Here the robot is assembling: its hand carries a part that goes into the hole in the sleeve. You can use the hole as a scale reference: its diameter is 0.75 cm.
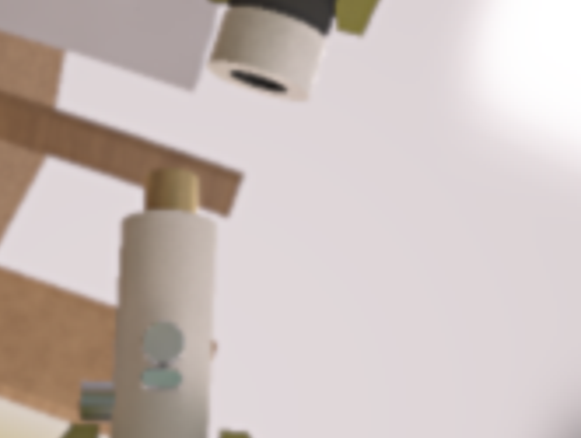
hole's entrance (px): [258, 81]
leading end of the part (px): [171, 176]
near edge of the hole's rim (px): [261, 75]
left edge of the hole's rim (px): [228, 72]
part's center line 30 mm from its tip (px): [159, 420]
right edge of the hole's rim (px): [287, 91]
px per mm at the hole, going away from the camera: 1.8
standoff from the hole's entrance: 13.9 mm
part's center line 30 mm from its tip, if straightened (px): [98, 409]
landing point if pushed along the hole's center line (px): [205, 71]
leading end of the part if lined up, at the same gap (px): [223, 189]
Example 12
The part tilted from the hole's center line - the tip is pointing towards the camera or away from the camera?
away
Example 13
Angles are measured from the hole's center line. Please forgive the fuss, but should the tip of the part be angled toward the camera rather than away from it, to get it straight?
Yes
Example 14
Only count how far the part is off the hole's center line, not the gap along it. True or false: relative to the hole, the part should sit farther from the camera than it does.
False
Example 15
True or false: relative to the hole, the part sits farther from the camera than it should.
True
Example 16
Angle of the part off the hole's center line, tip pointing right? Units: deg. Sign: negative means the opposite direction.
-14
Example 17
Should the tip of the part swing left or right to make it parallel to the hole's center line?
right
